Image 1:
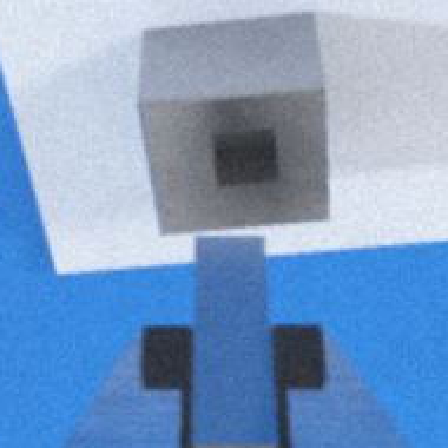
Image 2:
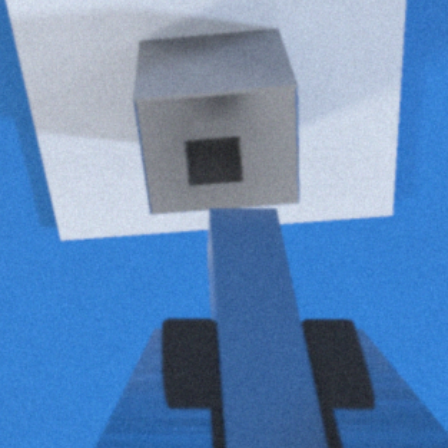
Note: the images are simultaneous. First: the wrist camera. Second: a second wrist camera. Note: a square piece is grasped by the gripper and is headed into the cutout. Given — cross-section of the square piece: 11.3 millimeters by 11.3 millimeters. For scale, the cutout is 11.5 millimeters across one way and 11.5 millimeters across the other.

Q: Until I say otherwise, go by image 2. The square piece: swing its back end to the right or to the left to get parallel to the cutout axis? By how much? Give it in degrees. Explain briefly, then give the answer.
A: Tip at (240, 231)
30 mm back along its center line: (262, 392)
If it were straight, that would be at (262, 392)
The difference has a component of 0.0 px to the left
At about 7.71 px/mm, that's 0.0 / 7.71 = 0.0 mm
Its back end leans asin(0.0 / 30) = 0° that way
Answer: 0°
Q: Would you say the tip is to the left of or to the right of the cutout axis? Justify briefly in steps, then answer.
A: Tip at (240, 231), cutout at (213, 161)
Gap along the axis ≈ 24.5 mm
Pushed straight in, it lands at (229, 148)
Its miss has a component of 17.3 px to the right
Scale that way ≈ 4.86 px/mm
Offset = 17.3 / 4.86 = 3.6 mm
Answer: right
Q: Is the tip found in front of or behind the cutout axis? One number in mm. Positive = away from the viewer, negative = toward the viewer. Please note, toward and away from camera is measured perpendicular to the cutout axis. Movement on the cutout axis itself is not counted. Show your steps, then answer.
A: Image 2: tip at (240, 231), cutout at (213, 161)
Image 1: tip at (229, 259), cutout at (245, 158)
Let g be the gap along the axis, d the offset away from image 2's camera, and s the offset to the right in image 2
s ≈ 3.6 mm
In image 2 it looks 12.1 mm out along the axis: 0.59 g + 0.81 d - 0.02 s = 12.1
In image 1 it looks 16.4 mm out along the axis: 0.56 g - 0.82 d + 0.06 s = 16.4
Solving: g = 24.6 mm, d = -2.9 mm
Answer: -2.9
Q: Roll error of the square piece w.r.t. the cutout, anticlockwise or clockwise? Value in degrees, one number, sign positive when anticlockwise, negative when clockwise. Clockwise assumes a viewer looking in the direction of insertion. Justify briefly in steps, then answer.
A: Across its tip, its midline runs from (212, 231) to (269, 231)
Matched to the cutout, that would run from (212, 233) to (269, 229)
So it's rolled about 6° clockwise
Answer: -6
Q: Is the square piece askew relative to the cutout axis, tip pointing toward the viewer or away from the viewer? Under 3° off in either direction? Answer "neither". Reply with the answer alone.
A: neither
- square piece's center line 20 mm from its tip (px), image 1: (231, 344)
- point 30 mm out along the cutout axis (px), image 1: (249, 265)
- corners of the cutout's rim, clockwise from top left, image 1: (209, 134), (274, 127), (279, 181), (216, 187)
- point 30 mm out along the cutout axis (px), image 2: (223, 270)
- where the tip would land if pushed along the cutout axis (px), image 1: (227, 173)
